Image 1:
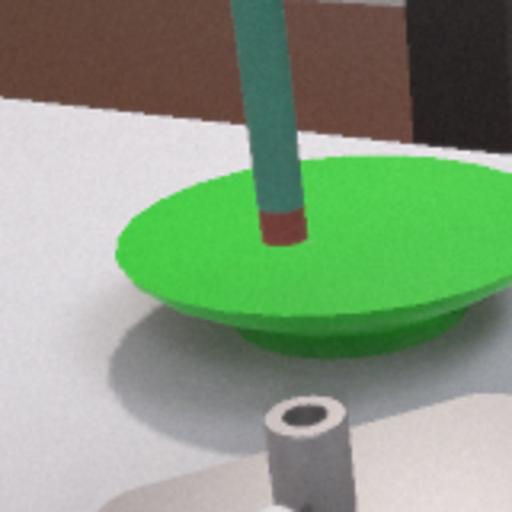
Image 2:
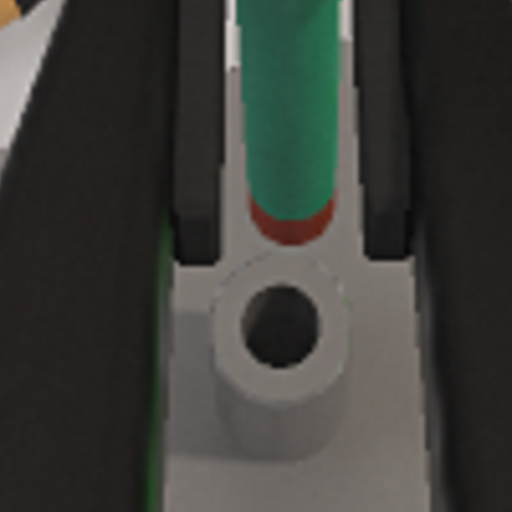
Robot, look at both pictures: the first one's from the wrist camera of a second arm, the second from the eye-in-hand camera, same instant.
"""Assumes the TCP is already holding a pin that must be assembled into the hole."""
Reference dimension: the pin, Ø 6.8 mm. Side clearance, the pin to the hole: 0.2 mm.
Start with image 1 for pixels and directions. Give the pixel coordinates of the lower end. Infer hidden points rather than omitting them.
[284, 238]
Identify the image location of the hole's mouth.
[305, 415]
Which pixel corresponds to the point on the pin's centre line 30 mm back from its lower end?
[260, 33]
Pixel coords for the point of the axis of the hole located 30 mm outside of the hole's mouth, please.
[284, 238]
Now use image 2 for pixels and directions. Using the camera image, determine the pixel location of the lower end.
[291, 201]
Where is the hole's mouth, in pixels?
[280, 325]
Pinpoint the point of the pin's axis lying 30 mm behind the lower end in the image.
[288, 28]
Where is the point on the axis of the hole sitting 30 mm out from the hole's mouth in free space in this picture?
[276, 199]
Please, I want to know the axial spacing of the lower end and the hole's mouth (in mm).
30 mm
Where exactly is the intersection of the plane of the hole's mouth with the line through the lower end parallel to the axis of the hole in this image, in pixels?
[294, 325]
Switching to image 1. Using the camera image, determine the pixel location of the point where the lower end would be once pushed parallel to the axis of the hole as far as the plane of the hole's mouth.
[305, 411]
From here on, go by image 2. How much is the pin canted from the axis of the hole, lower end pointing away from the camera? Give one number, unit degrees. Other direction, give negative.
0
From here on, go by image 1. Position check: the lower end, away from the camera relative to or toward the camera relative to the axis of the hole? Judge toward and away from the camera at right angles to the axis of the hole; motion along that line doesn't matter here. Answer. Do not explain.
away
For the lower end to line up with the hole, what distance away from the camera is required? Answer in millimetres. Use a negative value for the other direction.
-1
